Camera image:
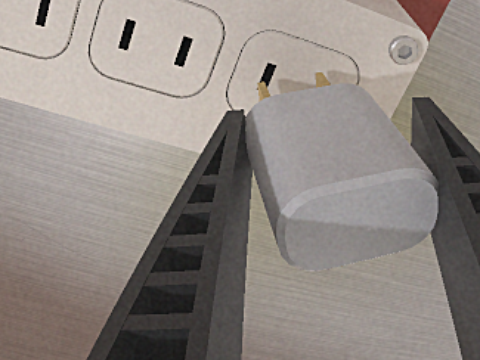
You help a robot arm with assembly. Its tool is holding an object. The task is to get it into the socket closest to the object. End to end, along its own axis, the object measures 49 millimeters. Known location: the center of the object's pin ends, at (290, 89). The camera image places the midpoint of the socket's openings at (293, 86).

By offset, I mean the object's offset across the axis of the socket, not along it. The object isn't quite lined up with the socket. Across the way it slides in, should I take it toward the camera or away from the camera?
away

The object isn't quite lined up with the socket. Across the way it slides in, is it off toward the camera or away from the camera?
toward

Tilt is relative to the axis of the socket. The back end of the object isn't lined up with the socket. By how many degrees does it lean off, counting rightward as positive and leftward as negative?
+7°

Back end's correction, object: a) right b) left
b

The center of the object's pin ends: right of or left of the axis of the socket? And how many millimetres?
Left, 0.7 mm

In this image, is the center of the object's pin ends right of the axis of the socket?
No

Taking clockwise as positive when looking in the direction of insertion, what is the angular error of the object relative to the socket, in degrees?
-27°

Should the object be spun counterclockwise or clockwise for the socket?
Clockwise

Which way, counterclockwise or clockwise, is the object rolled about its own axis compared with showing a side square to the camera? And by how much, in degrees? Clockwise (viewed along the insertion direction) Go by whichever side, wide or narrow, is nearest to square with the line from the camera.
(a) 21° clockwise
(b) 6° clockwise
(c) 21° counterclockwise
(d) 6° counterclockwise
a
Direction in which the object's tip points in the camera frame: [-0.28, -0.54, 0.80]
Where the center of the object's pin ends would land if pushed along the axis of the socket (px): (289, 83)
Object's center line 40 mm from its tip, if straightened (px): (314, 199)
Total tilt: 7°
